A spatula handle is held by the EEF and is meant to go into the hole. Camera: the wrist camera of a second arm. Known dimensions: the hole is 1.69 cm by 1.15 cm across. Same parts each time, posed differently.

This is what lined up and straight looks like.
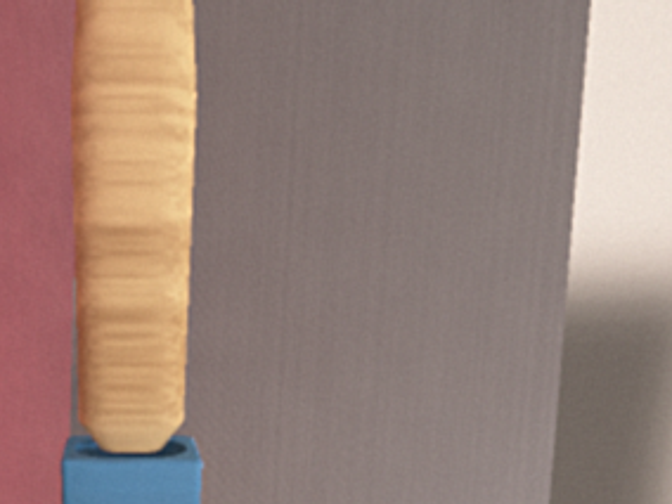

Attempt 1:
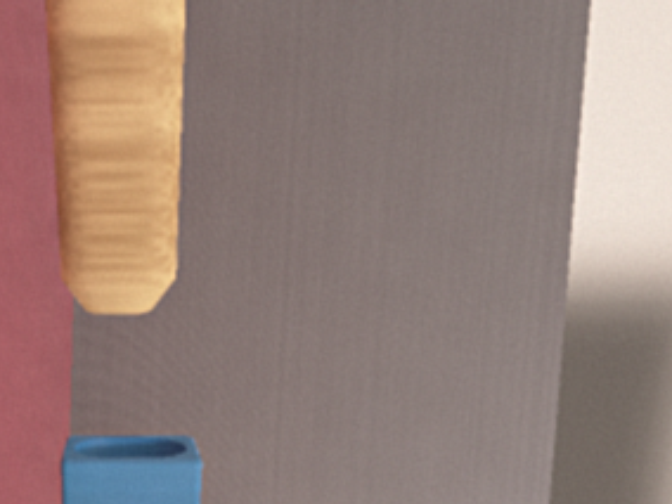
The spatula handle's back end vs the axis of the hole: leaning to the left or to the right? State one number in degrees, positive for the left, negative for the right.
+1

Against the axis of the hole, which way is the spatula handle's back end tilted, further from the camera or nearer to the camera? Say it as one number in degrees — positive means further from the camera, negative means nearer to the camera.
-11

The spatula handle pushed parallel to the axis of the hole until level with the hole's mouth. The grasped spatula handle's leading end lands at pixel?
(118, 447)
